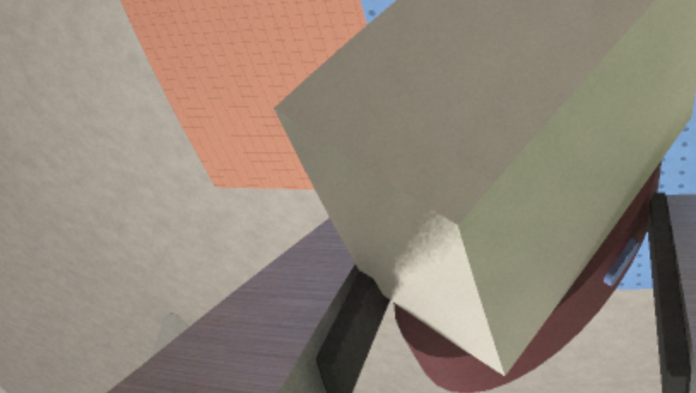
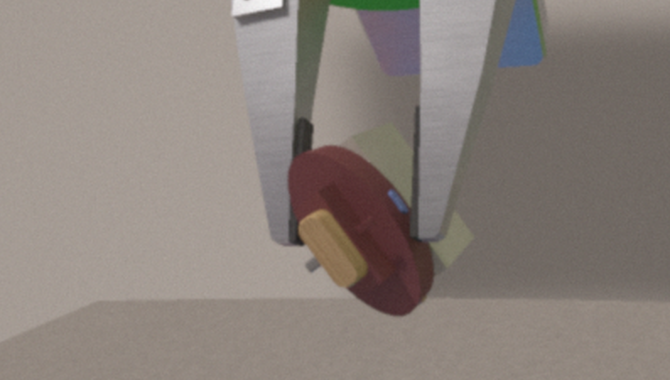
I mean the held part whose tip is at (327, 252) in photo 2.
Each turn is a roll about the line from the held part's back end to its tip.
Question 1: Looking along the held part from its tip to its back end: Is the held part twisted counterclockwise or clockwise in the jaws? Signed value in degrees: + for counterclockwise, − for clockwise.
31

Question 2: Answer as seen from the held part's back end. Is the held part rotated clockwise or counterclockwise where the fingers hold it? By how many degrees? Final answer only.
Clockwise, 31°

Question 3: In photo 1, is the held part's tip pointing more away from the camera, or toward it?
Away
